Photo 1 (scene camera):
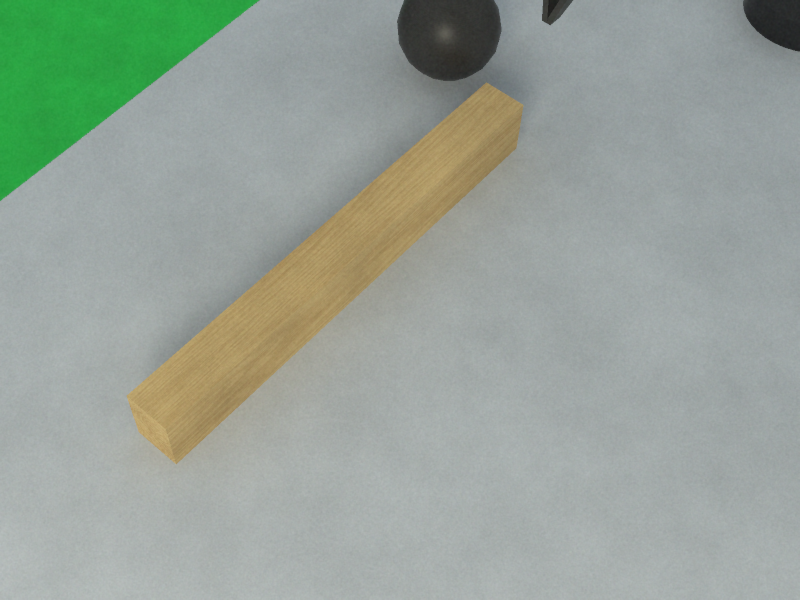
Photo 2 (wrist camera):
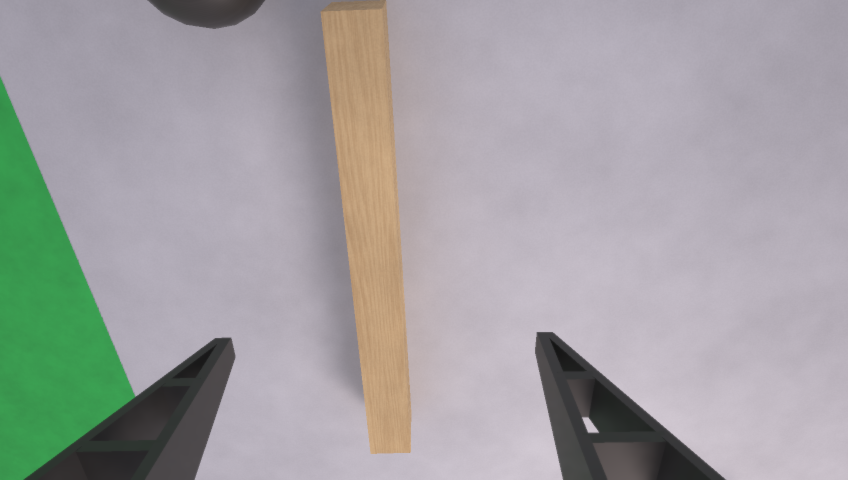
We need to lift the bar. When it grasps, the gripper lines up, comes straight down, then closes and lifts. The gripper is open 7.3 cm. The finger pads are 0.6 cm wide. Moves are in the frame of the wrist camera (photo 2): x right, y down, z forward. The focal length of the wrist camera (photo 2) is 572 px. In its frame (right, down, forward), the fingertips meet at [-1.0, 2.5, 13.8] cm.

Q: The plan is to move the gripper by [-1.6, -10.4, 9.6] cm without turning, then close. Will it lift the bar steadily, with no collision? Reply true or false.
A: true

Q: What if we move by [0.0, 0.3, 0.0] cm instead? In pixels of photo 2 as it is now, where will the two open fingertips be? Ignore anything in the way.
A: [233, 358] and [535, 352]

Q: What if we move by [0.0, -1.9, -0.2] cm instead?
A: [230, 268] and [537, 263]

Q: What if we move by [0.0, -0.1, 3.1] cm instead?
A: [268, 325] and [515, 320]
